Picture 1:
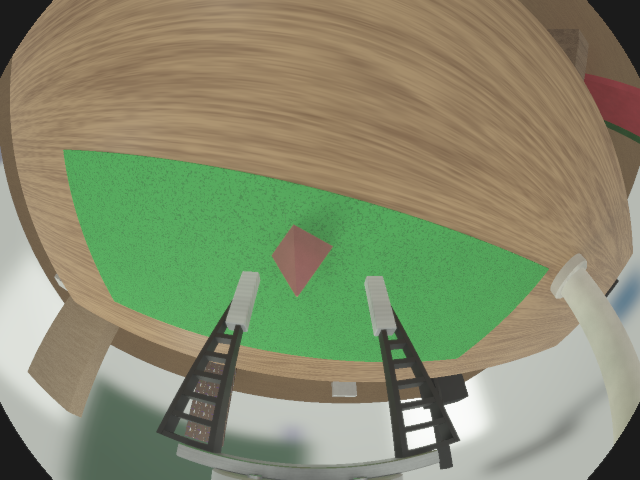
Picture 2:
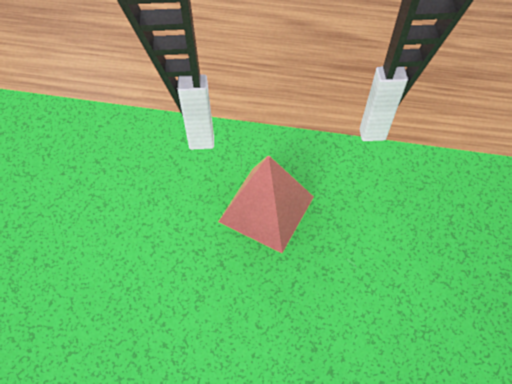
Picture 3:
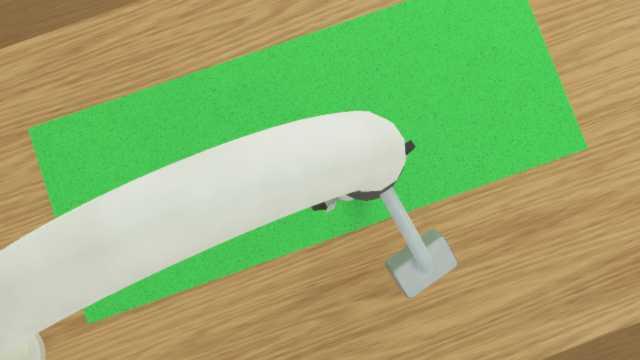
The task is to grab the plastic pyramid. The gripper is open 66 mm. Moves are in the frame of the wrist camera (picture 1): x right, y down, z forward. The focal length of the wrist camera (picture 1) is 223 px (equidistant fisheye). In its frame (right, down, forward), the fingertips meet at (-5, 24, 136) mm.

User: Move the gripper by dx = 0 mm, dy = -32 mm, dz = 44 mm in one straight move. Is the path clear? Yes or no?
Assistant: No

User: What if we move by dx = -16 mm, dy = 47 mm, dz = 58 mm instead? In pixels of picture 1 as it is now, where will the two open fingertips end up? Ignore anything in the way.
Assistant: (261, 315) and (333, 318)

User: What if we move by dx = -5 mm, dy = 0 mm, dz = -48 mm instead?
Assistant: (220, 293) and (375, 300)

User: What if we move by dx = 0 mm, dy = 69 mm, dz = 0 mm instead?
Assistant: (266, 370) and (360, 373)
